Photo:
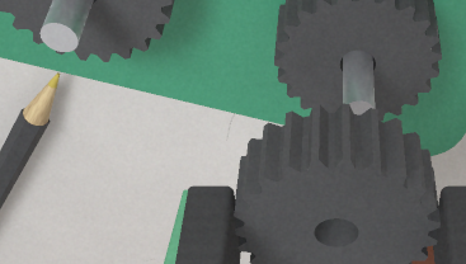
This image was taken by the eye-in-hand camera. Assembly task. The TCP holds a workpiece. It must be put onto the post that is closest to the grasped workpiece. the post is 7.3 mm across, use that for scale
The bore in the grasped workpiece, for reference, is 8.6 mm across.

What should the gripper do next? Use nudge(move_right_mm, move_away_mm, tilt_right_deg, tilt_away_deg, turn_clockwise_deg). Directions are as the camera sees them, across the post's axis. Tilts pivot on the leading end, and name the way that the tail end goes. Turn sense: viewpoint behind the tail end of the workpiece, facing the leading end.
nudge(5.1, 1.1, 0, 3, 0)

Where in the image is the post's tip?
(359, 112)

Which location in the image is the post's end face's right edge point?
(375, 112)

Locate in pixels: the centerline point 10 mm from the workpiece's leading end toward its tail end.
(336, 214)

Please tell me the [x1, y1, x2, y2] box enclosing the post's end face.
[343, 100, 375, 124]

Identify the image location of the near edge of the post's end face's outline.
(359, 100)

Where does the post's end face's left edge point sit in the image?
(343, 113)

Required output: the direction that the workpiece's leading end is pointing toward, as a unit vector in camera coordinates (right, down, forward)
[-0.01, -0.76, 0.65]

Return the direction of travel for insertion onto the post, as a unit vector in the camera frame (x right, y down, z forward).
[0.00, -0.79, 0.61]

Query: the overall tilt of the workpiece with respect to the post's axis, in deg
3 degrees
